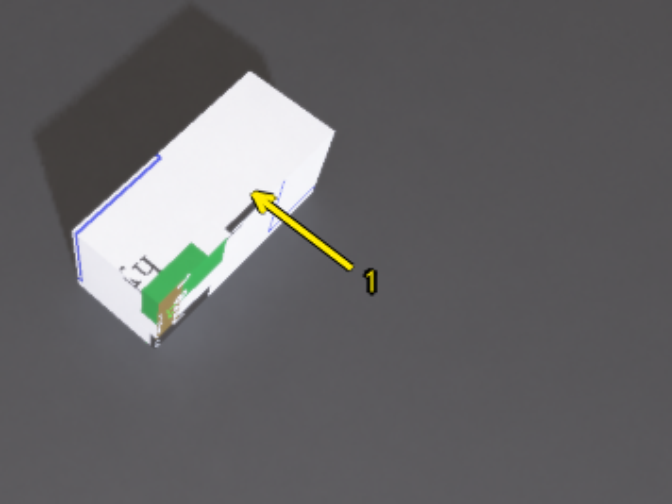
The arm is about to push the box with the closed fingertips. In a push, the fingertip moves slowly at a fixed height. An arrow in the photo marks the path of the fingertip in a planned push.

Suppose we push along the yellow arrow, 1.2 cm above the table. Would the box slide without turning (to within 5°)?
No.
